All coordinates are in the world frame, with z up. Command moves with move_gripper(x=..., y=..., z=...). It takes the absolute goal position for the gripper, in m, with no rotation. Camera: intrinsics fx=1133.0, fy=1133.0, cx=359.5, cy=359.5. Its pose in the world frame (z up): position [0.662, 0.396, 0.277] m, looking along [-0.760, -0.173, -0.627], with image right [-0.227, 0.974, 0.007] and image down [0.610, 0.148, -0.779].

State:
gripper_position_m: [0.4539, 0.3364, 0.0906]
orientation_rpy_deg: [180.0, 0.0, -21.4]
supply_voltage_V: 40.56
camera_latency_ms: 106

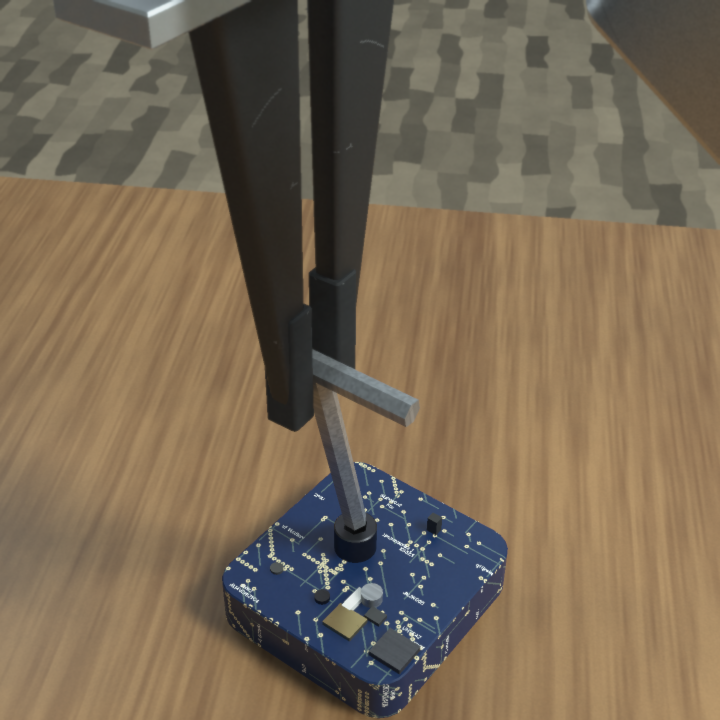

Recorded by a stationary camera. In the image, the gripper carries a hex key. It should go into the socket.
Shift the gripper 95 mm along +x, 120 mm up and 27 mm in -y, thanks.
move_gripper(x=0.5489, y=0.3094, z=0.2106)
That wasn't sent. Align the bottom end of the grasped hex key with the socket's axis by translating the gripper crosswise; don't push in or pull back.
move_gripper(x=0.4540, y=0.3364, z=0.0906)
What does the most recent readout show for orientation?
[180.0, 0.0, -21.4]
